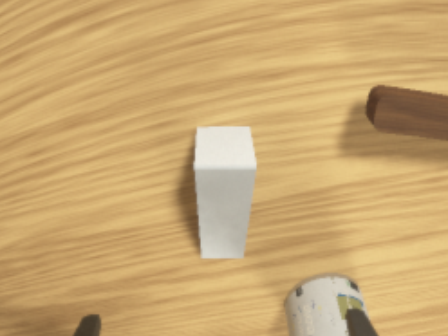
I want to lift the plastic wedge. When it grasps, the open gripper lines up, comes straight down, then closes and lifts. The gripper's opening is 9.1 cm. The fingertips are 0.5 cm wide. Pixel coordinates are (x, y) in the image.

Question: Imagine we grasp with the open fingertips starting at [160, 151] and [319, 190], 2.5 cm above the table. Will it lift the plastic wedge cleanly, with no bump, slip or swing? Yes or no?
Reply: Yes
